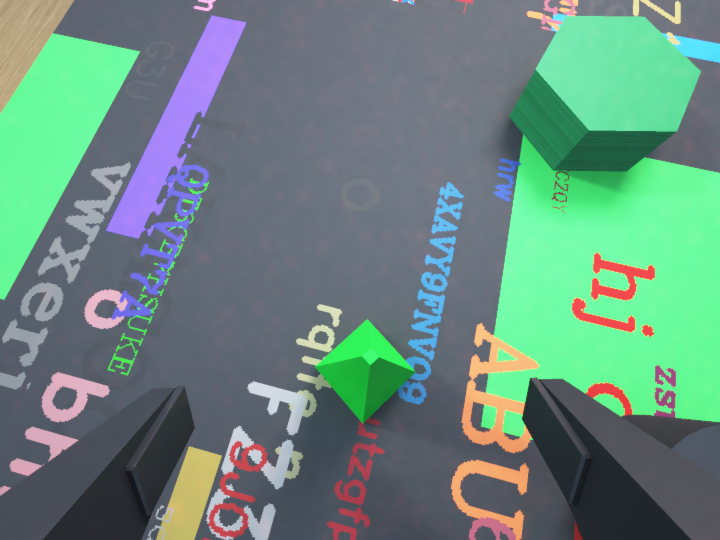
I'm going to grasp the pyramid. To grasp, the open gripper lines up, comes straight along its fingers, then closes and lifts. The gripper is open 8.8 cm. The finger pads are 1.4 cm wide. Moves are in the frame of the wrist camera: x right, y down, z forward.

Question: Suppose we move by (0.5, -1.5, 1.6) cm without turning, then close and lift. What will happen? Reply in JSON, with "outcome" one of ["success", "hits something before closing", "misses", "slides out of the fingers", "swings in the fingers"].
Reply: {"outcome": "success"}

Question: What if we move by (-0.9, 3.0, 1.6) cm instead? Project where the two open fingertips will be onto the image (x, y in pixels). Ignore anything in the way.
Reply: (184, 484) and (470, 477)

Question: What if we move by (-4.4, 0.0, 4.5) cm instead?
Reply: (129, 363) and (359, 357)
